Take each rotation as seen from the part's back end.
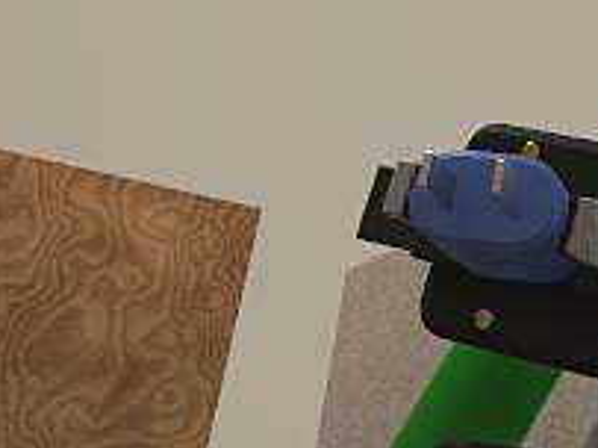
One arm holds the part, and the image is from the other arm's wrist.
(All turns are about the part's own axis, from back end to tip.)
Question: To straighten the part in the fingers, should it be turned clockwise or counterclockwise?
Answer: Counterclockwise
